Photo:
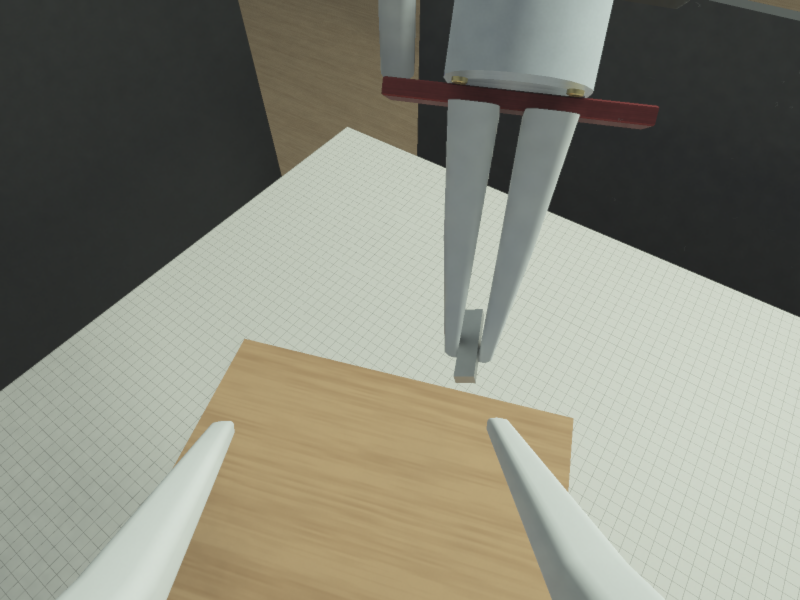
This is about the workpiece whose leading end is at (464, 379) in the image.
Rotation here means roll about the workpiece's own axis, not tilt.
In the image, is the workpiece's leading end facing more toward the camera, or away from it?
Toward
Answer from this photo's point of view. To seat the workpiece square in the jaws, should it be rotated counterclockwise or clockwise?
Clockwise
